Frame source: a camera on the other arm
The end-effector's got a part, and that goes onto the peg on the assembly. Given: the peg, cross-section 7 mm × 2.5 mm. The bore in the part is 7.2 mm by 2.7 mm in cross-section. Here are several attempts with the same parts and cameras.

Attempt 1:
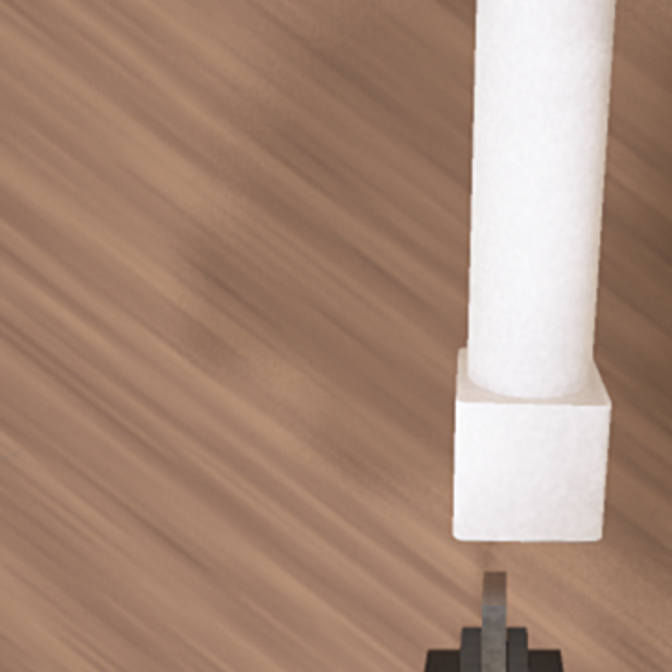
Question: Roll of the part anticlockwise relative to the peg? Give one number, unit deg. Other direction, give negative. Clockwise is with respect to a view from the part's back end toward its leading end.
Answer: 2
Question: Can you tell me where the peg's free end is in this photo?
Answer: (494, 588)

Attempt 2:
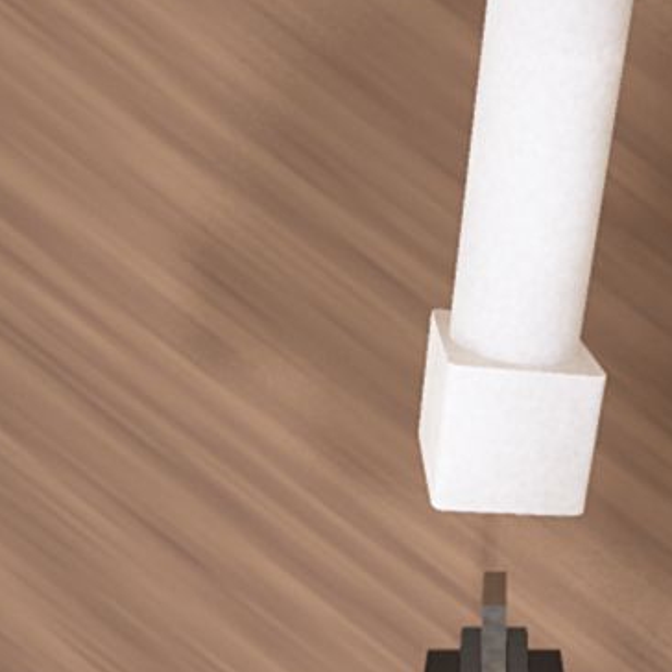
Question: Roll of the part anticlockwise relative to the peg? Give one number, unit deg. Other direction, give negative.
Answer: 9
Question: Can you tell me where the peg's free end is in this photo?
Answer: (494, 588)

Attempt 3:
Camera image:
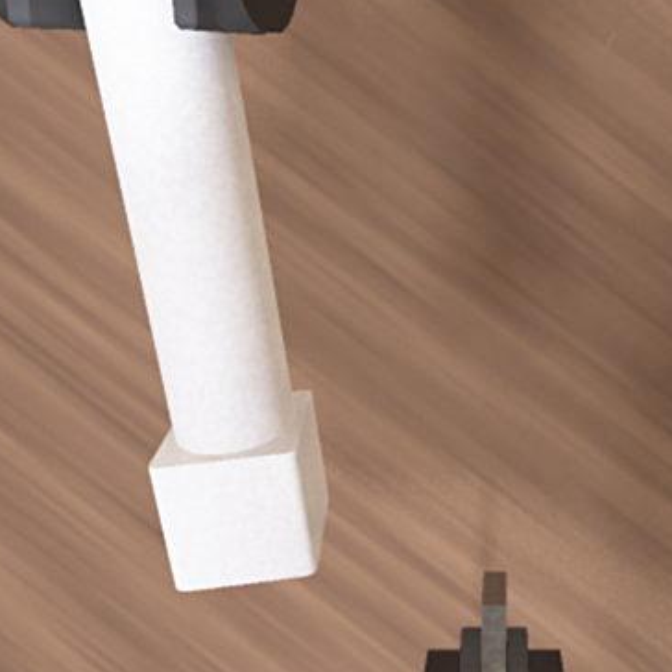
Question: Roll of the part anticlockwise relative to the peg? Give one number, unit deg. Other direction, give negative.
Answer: 6
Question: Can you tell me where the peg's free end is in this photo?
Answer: (494, 588)

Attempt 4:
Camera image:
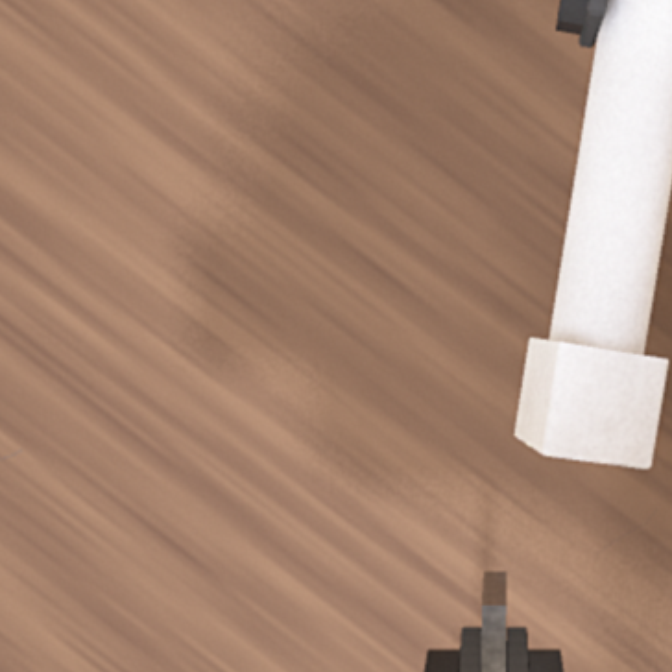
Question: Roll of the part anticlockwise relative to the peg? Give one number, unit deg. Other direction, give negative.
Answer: 10
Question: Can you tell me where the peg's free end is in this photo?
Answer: (494, 588)

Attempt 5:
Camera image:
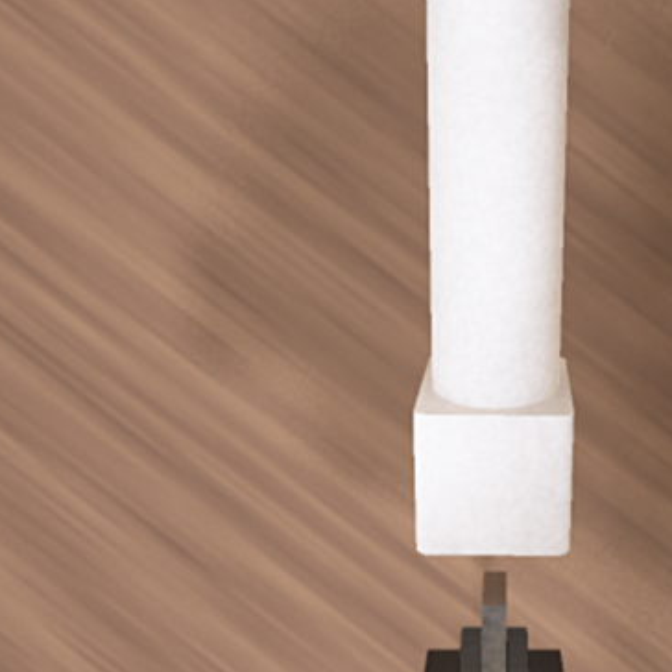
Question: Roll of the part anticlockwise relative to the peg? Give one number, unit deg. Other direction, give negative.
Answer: 0
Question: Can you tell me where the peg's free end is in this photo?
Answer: (494, 588)

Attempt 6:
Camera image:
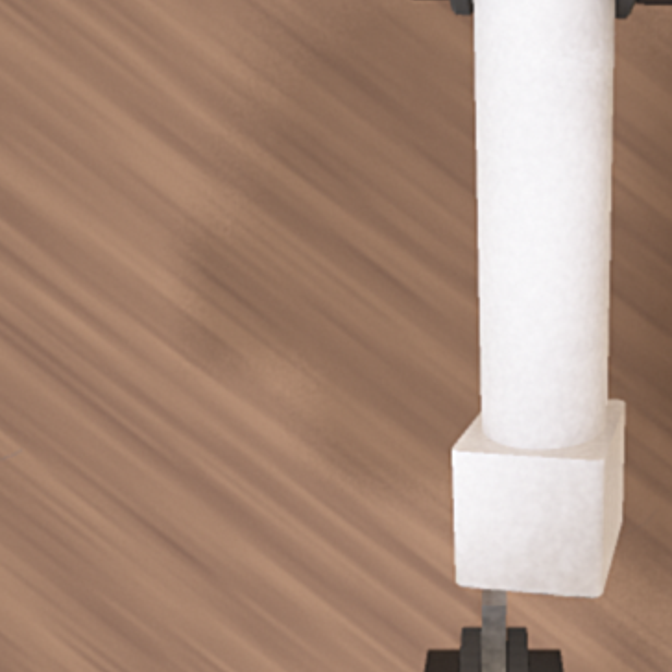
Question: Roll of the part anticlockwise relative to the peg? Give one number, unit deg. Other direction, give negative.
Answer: -12
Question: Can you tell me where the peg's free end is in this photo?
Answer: (494, 588)

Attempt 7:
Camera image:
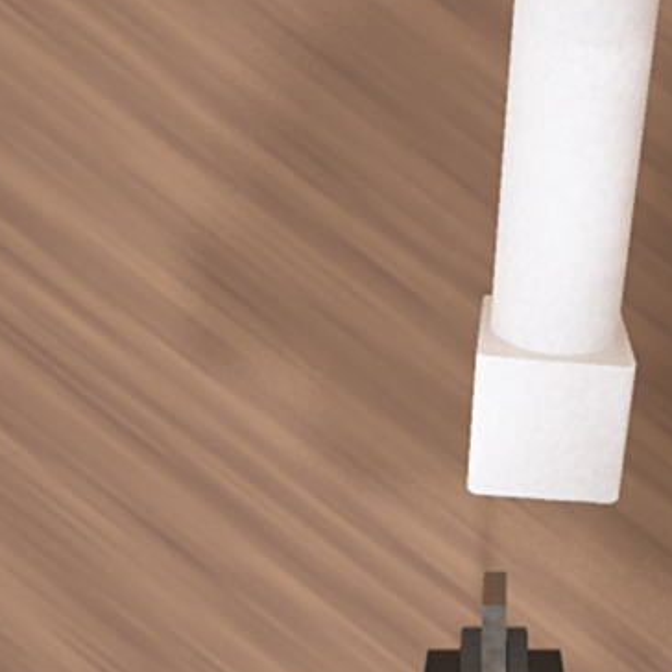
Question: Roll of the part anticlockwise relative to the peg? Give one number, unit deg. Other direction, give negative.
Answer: 0
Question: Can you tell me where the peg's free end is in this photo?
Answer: (494, 588)
